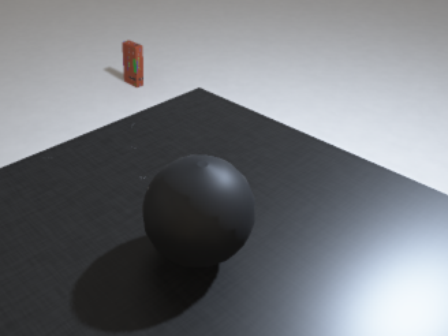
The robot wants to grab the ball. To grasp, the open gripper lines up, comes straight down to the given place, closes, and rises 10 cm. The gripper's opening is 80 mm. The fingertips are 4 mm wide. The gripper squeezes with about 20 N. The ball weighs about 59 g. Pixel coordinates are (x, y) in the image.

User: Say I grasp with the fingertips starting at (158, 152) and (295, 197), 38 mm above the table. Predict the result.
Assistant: It slips out as the fingers close.
